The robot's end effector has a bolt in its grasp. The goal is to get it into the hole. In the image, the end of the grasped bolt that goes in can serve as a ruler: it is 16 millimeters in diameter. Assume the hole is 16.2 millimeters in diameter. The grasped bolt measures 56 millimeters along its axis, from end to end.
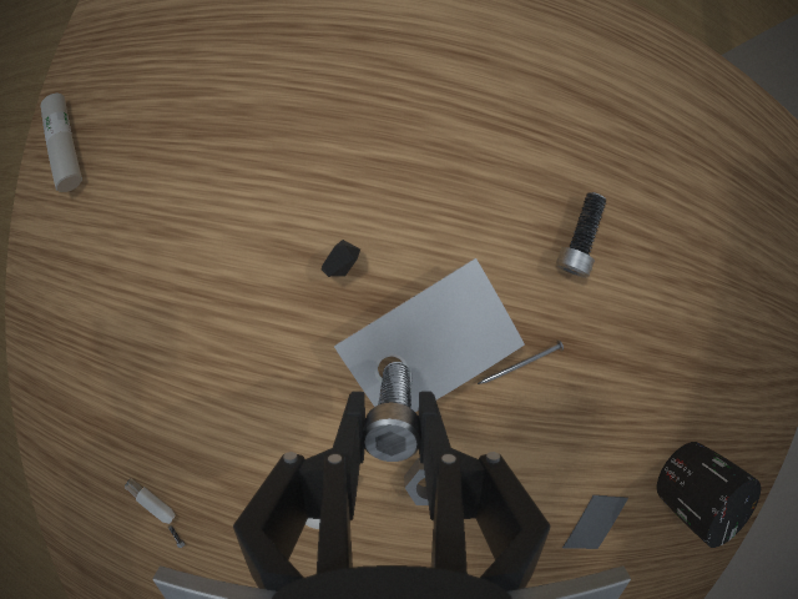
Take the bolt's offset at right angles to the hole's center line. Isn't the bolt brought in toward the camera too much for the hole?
Yes
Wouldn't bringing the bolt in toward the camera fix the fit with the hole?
No
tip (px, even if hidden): [397, 373]
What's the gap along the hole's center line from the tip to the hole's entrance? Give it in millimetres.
Unclear from this far: roughly 0 to 24 mm. A closer look would settle it.
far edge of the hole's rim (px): [391, 383]
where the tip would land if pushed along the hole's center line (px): [397, 363]
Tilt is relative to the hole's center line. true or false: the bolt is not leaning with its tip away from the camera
true
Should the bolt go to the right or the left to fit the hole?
It should go to the left.
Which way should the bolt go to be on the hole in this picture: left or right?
left
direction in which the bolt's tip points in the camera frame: [0.06, -0.36, 0.93]
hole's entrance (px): [391, 370]
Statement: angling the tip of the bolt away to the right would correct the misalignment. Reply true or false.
false
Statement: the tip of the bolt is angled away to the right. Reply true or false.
true
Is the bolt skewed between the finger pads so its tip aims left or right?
right
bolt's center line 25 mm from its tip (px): [395, 400]
